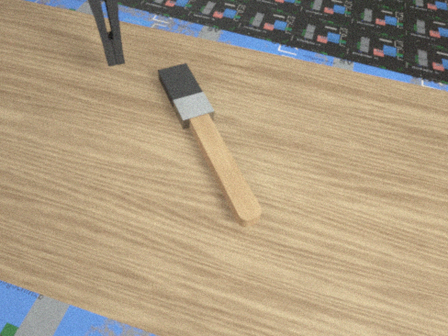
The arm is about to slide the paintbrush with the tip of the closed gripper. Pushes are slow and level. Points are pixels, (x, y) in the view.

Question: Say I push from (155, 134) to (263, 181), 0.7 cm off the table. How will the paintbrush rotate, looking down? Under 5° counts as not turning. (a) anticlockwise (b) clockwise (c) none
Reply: a
